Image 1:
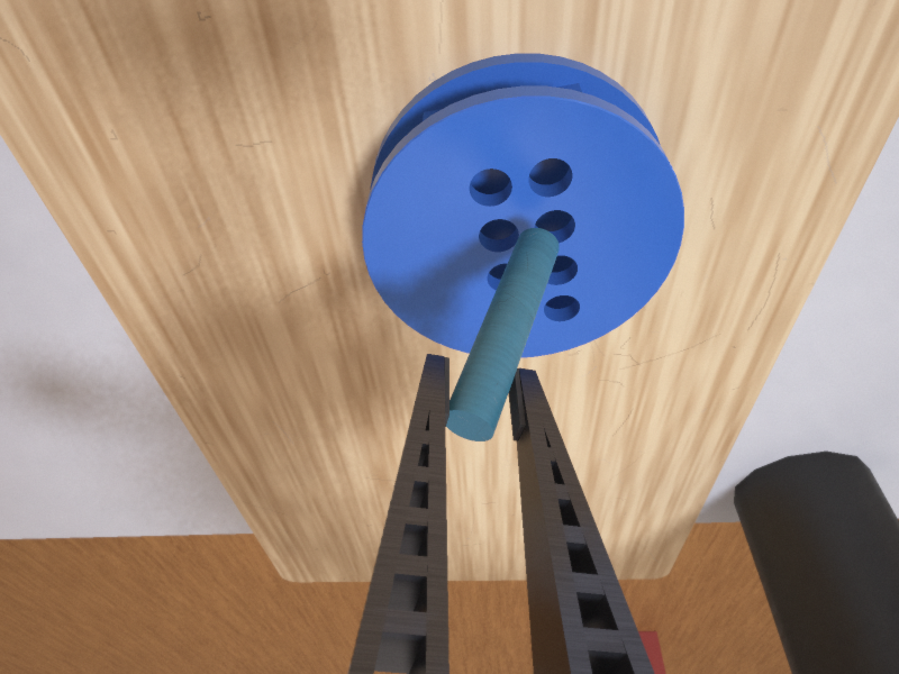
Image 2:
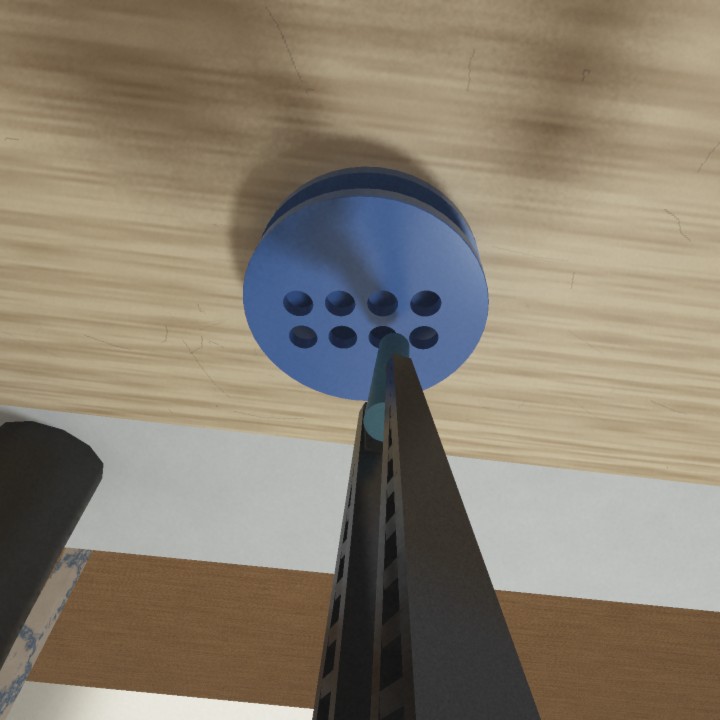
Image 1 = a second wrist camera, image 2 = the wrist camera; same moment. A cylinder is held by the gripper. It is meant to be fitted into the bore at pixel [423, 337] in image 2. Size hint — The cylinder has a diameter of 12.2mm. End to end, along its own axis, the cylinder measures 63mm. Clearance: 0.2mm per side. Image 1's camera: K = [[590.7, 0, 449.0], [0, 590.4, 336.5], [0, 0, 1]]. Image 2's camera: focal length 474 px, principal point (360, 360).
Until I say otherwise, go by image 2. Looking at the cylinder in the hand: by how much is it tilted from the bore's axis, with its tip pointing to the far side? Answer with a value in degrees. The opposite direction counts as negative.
+20

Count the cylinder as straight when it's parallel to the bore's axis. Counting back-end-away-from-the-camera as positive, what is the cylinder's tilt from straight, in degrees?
-20 degrees

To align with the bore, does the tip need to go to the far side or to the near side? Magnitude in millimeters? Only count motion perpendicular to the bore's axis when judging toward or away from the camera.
Far side, 6.4 mm

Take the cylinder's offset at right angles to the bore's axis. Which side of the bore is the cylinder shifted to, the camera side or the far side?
The camera side, 6.4 mm.
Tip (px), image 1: (538, 244)
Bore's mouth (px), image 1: (550, 178)
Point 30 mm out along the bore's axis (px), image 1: (562, 240)
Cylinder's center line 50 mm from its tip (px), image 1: (485, 379)
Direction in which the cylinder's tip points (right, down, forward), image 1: [0.34, -0.74, 0.58]
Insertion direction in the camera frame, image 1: [0.01, -0.71, 0.70]
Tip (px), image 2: (394, 347)
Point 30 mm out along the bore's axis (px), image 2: (426, 386)
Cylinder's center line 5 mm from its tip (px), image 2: (393, 351)
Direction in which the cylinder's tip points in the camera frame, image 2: [0.11, -0.35, 0.93]
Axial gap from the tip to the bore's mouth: 13.9 mm
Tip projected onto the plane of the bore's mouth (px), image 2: (394, 326)
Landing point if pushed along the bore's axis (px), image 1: (534, 217)

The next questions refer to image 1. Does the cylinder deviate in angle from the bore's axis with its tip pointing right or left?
Right

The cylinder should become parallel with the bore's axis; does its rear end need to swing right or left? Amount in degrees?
Right, 20 degrees
